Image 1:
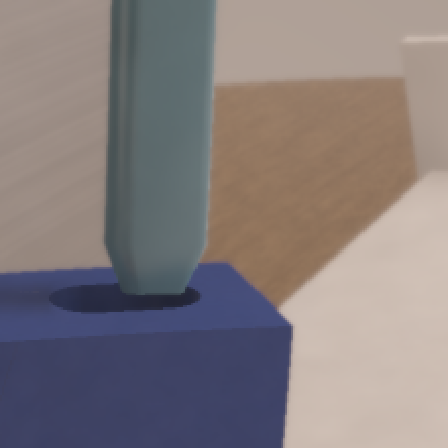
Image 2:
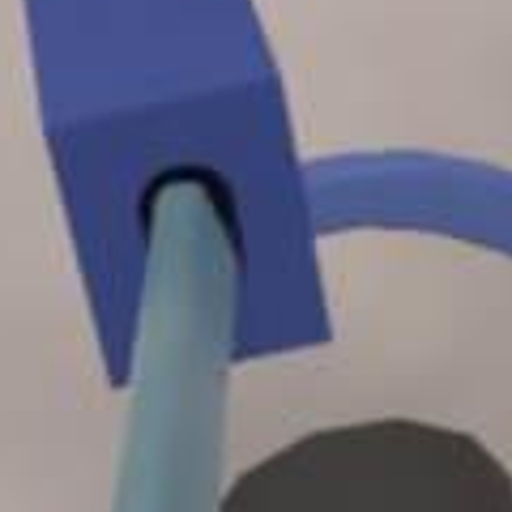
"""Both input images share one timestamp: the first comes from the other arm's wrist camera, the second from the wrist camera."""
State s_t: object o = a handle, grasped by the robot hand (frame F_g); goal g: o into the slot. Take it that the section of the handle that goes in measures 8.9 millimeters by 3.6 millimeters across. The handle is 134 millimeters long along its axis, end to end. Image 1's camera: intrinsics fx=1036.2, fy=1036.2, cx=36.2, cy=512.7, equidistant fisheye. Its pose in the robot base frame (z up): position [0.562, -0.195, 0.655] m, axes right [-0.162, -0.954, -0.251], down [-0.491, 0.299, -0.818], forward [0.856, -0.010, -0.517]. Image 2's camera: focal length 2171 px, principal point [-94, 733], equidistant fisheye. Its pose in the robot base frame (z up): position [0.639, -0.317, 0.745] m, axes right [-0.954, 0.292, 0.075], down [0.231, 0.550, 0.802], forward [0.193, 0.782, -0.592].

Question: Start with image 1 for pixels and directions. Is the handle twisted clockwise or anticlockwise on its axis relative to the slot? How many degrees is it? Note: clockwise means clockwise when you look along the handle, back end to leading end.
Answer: Anticlockwise, 13 degrees

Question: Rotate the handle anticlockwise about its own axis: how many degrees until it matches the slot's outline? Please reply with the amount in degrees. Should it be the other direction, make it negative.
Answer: -13

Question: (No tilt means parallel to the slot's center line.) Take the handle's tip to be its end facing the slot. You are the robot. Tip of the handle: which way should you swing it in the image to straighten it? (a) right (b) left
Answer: a

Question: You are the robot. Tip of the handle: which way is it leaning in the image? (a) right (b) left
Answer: b
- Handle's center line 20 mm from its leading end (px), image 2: [185, 344]
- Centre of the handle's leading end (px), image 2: [199, 214]
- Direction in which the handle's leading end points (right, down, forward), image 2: [0.16, -0.63, 0.76]
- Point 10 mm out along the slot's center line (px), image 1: [125, 177]
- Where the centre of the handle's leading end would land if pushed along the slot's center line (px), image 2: [198, 211]
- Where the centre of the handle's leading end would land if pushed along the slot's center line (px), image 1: [153, 298]
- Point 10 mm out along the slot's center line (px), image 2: [210, 305]

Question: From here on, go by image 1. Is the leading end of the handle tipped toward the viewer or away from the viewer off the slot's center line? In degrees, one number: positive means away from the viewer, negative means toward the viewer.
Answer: -9

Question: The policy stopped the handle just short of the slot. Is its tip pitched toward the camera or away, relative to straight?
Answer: Its tip is pitched toward the camera.
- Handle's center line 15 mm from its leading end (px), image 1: [160, 109]
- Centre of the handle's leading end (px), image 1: [153, 292]
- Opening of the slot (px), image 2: [193, 238]
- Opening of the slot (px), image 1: [125, 296]
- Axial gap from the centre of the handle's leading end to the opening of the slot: 0.5 mm

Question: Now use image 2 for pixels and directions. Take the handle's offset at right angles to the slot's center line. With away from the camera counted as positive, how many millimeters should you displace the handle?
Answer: 2.1 mm

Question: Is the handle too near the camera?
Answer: Yes
